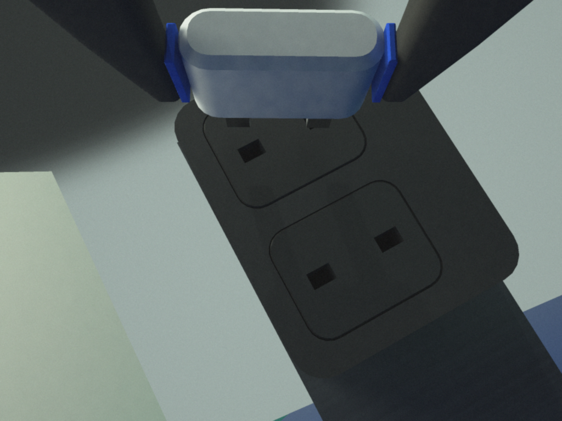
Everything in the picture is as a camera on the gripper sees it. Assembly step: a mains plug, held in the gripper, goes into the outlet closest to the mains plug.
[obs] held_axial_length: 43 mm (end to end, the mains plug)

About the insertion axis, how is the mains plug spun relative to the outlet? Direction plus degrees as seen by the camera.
CW 28°
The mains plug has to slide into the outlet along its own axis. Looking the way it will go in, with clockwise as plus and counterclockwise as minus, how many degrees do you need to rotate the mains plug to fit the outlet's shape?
-28°
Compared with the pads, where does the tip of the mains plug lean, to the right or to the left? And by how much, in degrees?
1° left
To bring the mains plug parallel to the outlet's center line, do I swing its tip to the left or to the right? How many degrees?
1° right
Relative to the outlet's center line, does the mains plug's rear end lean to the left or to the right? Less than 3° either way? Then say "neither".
neither
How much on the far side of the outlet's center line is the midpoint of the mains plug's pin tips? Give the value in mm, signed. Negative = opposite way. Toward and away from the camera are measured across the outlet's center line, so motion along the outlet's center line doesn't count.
+0.2
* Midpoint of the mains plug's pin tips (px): (278, 121)
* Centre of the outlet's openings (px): (284, 134)
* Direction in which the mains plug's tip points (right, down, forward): [-0.02, 0.23, 0.97]
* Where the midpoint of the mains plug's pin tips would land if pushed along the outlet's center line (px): (278, 133)
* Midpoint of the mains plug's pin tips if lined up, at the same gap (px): (284, 122)
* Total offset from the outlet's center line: 1.8 mm
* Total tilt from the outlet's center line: 2°
